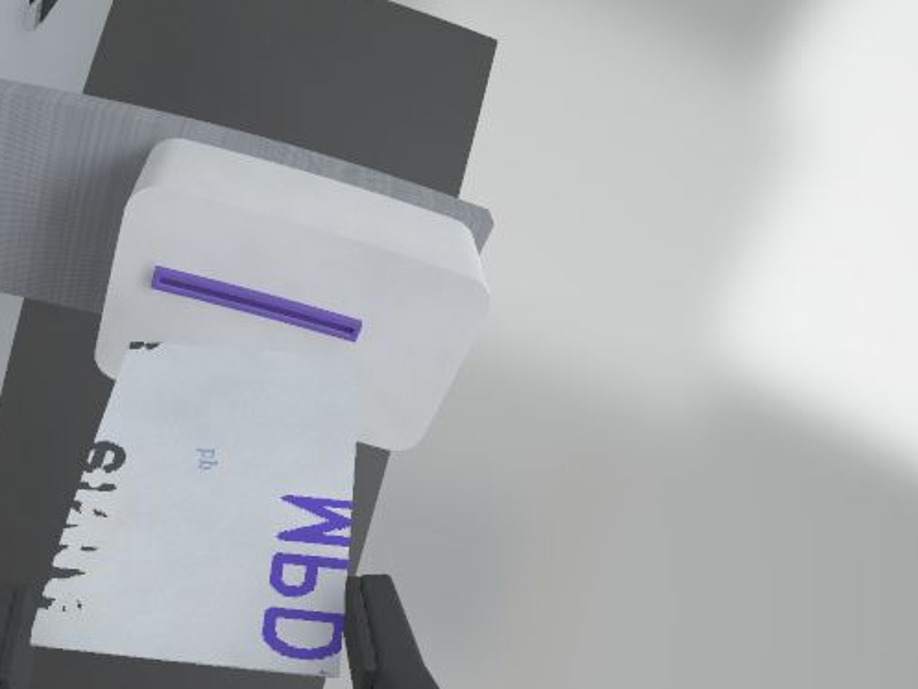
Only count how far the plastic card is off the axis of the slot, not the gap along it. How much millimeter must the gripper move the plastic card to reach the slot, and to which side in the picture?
1.6 mm to the right
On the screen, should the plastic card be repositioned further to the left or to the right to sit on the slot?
It should be repositioned further to the right.
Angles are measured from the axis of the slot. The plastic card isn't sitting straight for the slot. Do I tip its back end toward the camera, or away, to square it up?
Toward
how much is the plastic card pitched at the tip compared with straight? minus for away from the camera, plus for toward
+4°
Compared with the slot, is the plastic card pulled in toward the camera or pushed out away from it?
Pulled in
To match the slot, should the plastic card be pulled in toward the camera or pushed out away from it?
Pushed out
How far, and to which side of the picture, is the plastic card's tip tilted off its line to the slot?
3° to the right
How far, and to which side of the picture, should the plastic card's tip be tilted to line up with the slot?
3° to the left
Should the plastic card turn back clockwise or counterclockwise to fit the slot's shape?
clockwise
